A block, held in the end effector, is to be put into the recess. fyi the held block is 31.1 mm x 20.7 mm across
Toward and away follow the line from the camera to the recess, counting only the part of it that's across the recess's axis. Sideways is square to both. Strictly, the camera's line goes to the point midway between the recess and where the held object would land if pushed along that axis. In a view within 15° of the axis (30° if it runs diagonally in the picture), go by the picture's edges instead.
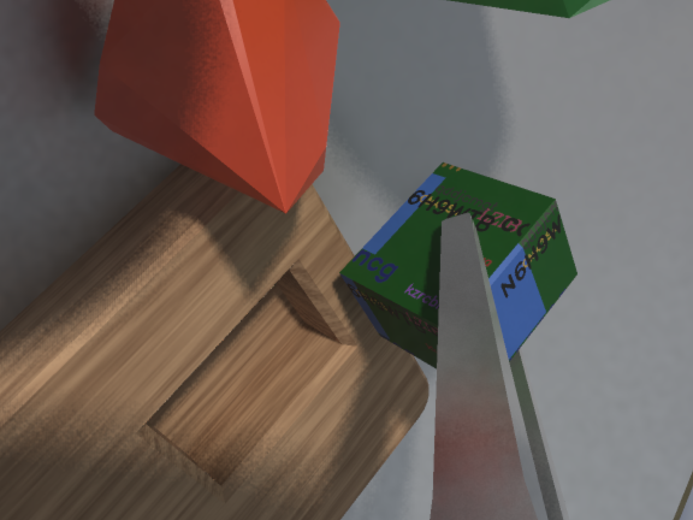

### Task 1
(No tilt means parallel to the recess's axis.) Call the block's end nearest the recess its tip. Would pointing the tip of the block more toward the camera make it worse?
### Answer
No

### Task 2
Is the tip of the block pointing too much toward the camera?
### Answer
No

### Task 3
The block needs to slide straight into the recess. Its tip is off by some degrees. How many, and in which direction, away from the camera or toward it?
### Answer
2 degrees, away from the camera.

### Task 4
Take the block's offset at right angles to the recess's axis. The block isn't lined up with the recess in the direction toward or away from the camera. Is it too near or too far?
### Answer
Too far

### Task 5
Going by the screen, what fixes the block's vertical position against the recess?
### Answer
Bring it lower

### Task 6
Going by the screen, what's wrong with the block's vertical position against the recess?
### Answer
It's high

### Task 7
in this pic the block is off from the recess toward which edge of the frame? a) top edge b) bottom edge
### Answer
a
